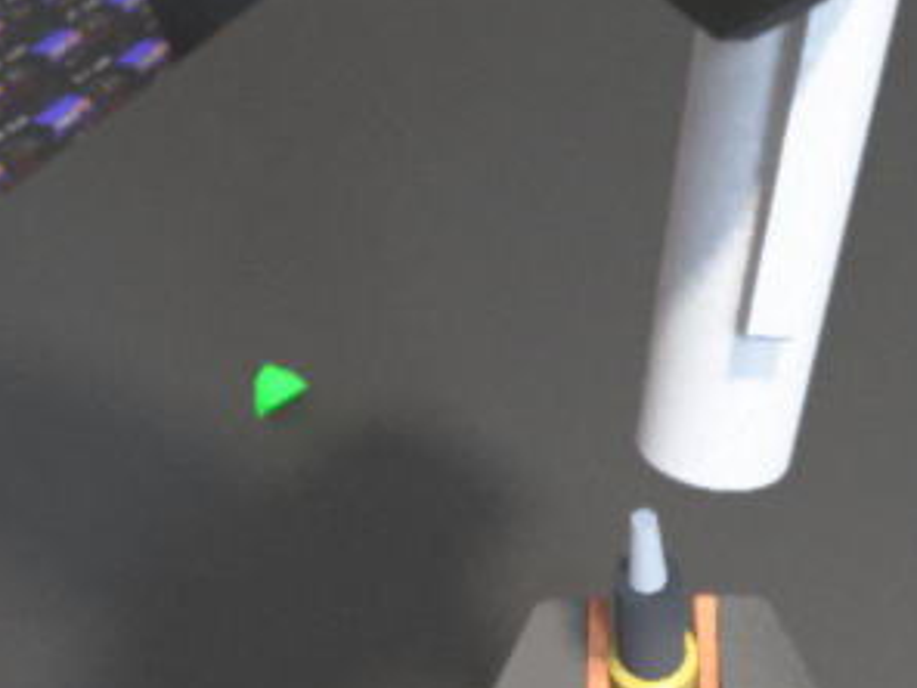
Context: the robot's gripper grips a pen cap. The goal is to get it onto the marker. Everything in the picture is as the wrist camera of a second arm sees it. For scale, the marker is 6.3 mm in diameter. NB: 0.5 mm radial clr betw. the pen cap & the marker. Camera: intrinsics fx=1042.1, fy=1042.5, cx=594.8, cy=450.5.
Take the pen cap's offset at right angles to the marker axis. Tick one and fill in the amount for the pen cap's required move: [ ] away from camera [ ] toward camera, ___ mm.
Away from camera, 5 mm

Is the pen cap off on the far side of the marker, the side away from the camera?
No

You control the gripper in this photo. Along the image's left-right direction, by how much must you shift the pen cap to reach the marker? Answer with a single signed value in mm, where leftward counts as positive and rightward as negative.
+5 mm

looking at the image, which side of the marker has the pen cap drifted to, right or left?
right

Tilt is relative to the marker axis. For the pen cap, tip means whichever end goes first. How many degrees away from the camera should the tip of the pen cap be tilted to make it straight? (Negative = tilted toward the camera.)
17°

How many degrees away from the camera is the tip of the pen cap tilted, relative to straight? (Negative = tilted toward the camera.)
-17°

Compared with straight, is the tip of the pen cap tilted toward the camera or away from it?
The tip is tilted 17° toward the camera.

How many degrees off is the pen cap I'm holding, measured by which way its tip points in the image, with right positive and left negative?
-10°

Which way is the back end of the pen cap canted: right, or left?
It's canted right.
